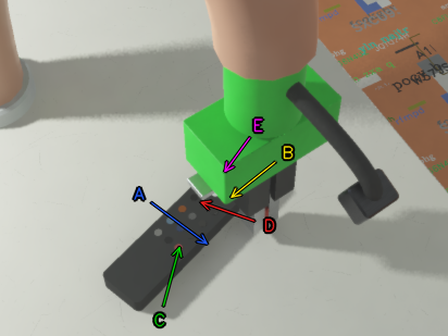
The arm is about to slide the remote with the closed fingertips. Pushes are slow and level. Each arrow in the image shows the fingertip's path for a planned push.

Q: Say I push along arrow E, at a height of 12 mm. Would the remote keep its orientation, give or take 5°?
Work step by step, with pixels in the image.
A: The push goes from [249, 137] to [225, 171].
In the image, it goes mostly down.
The center of mass is at [183, 230].
The push's line passes through the center of mass.
Pushing down, through the center of mass, slides it with almost no turn.
Answer: Yes.
